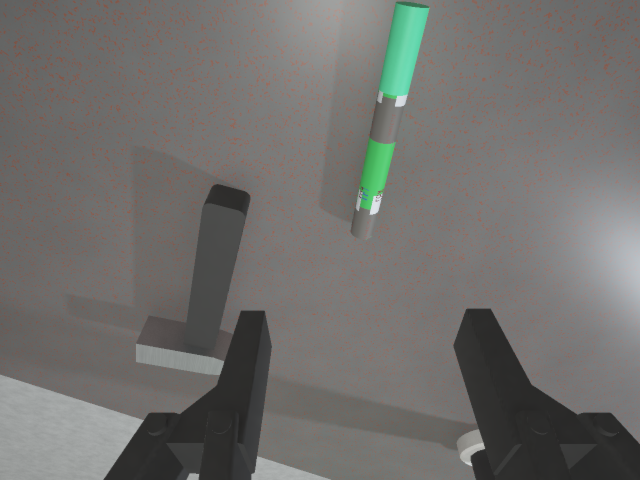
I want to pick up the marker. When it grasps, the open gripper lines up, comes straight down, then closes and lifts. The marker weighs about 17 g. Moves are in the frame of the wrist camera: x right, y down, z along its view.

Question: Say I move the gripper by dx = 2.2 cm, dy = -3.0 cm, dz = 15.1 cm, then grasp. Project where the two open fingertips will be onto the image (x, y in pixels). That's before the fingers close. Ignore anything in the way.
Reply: (327, 238) and (411, 237)

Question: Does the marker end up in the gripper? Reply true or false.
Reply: true

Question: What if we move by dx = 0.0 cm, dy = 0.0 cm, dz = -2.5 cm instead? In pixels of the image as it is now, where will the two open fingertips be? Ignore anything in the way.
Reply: (254, 354) and (497, 353)

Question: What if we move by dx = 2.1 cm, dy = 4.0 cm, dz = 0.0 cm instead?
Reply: (335, 452) and (526, 453)
